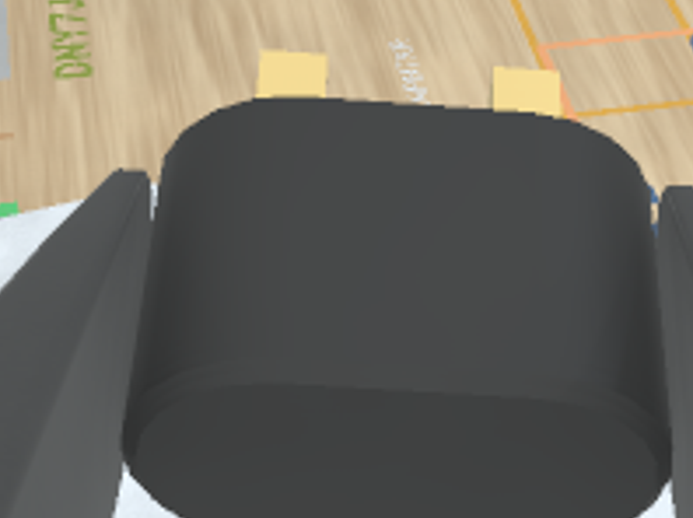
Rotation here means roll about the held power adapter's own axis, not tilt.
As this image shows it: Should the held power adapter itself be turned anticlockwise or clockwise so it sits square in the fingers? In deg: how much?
3° anticlockwise

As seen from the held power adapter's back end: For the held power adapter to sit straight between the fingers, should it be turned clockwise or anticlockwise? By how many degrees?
3° anticlockwise

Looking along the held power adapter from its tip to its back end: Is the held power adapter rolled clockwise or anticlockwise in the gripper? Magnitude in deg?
3° anticlockwise

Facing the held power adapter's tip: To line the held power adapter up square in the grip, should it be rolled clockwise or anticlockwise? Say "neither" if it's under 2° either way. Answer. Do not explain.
Clockwise
